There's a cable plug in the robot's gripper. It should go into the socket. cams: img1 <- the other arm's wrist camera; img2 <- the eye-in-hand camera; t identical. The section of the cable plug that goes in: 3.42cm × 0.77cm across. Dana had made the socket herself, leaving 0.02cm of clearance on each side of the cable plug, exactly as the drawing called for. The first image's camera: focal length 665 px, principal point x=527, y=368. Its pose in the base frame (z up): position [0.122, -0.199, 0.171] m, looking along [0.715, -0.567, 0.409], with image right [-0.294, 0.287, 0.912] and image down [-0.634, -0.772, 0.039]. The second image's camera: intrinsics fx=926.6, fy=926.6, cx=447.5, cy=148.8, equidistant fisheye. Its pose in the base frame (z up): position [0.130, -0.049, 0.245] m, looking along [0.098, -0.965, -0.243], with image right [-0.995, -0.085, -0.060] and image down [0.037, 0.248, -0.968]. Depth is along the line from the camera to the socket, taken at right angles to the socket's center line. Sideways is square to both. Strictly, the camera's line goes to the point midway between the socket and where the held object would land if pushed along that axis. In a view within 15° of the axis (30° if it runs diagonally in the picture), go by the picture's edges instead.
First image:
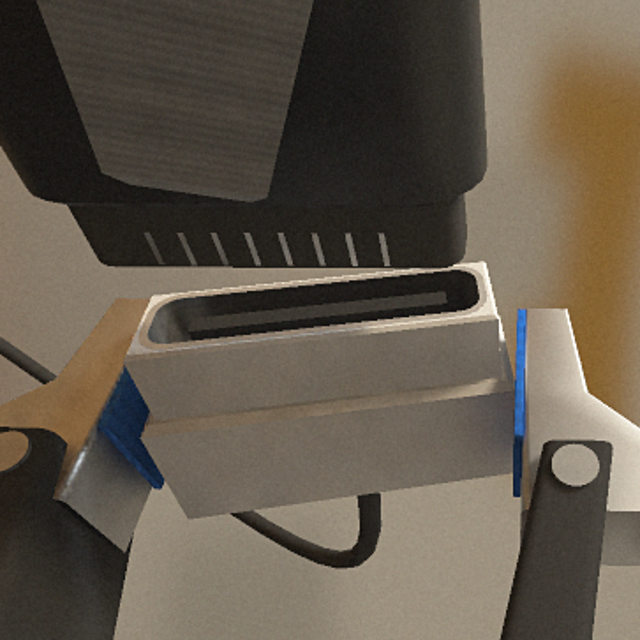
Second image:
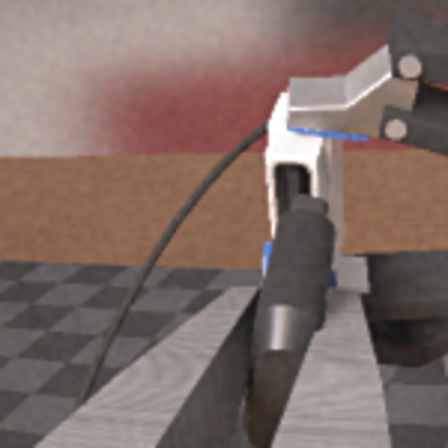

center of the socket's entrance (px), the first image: x=319, y=304
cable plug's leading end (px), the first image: x=287, y=244
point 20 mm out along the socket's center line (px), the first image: x=269, y=121
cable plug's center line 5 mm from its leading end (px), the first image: x=272, y=198
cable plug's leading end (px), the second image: x=301, y=257
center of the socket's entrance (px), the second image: x=295, y=226
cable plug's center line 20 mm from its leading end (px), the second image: x=290, y=320
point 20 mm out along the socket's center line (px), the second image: x=276, y=285
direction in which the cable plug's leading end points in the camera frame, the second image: [-0.01, -0.54, 0.84]
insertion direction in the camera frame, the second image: [0.06, -0.54, 0.84]
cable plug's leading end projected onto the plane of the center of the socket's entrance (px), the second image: x=309, y=230
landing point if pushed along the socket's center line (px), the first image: x=310, y=323

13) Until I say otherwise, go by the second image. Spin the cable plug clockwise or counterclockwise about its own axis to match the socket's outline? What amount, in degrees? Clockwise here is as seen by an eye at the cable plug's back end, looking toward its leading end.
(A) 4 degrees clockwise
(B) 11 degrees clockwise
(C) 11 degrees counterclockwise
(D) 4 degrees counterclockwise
C

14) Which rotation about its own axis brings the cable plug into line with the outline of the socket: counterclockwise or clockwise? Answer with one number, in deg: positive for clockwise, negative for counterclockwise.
-11

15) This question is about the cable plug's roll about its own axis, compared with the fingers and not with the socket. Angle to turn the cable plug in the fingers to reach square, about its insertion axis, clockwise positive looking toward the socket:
-12°

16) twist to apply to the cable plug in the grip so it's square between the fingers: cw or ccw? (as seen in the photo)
ccw

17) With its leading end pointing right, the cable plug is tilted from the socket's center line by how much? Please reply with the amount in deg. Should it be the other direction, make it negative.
-4

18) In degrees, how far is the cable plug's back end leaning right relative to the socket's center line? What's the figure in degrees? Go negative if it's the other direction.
4

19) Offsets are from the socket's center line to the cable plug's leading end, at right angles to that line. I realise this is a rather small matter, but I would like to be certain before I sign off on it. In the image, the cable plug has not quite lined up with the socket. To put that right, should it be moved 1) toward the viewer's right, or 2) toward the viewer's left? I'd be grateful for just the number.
2

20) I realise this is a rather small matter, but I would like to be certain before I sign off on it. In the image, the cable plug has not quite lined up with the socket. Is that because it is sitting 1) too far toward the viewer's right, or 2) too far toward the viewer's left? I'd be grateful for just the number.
1

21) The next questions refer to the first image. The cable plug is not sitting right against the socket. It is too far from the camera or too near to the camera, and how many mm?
Too near to the camera, by 3.0 mm.

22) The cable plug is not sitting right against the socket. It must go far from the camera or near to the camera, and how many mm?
Far from the camera, by 3.0 mm.
